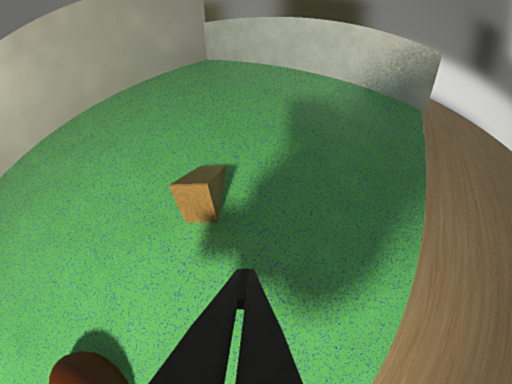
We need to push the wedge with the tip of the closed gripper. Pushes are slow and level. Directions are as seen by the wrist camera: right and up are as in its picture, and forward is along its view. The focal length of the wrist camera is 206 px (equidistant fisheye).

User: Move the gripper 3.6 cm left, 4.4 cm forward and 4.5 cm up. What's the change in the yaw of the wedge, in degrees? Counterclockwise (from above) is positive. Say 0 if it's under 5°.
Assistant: 0

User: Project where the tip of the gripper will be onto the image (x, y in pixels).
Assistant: (207, 202)

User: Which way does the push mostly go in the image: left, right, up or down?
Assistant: up
